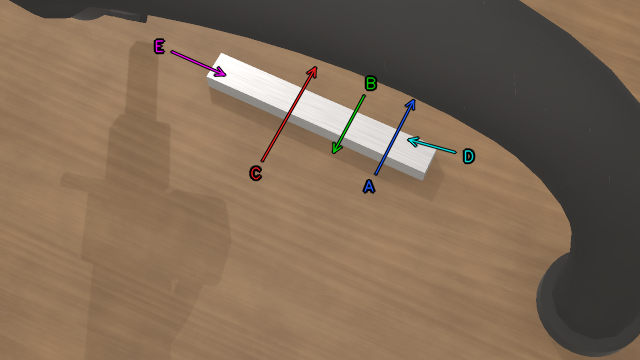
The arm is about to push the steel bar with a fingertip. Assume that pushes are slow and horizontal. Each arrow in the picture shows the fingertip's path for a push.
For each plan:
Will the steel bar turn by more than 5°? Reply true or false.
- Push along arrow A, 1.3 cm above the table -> true
